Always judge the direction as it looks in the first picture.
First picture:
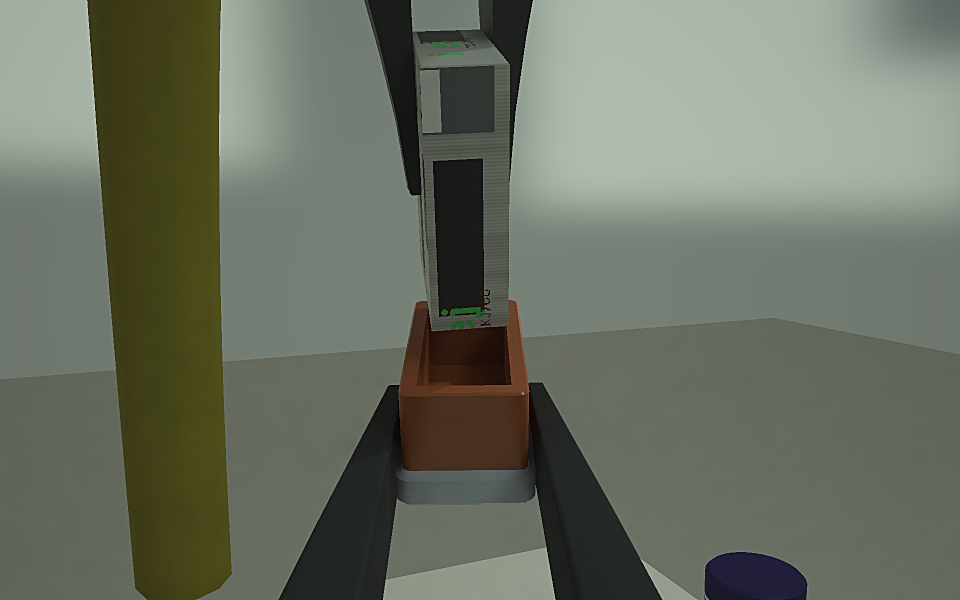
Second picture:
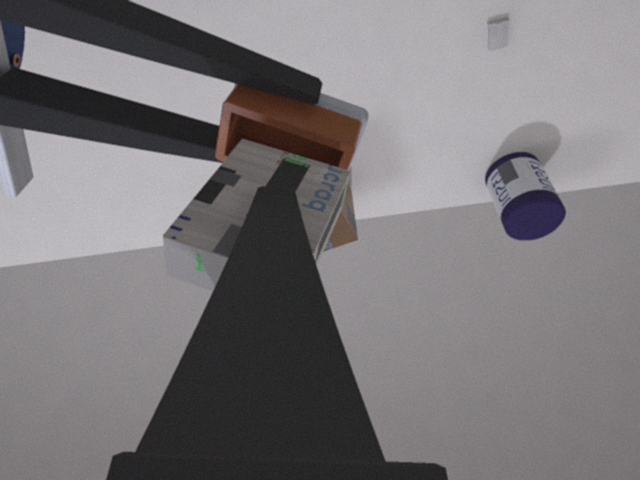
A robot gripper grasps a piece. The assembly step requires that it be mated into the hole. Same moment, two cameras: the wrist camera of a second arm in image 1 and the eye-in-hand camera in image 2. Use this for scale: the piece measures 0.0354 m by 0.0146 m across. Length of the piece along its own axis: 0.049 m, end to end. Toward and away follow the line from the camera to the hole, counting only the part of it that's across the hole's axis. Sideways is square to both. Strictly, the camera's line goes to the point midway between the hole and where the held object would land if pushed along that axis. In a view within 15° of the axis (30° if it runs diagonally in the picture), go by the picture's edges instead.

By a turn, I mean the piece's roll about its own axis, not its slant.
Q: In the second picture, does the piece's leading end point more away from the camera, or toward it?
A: away
